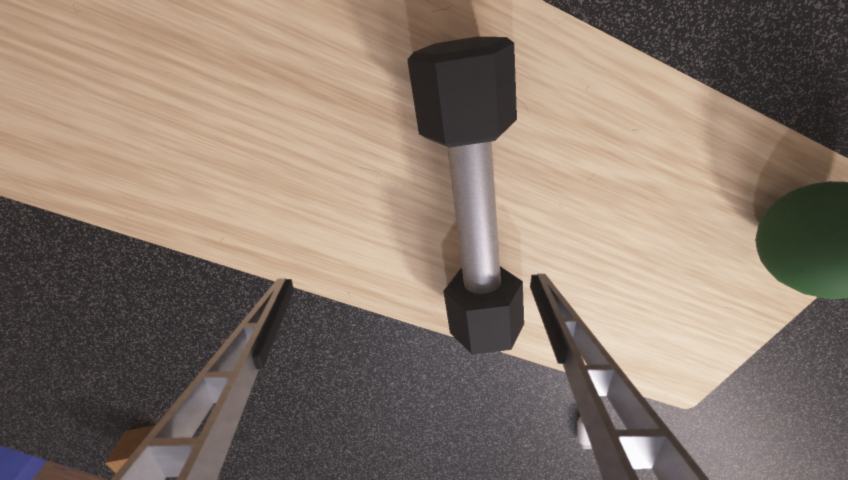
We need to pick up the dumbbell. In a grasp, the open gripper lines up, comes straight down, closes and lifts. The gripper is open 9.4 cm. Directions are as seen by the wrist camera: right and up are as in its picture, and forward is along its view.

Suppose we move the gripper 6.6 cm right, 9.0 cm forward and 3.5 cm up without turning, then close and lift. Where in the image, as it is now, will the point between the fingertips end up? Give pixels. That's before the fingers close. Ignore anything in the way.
[525, 209]

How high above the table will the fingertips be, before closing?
1.6 cm

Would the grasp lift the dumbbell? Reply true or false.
true
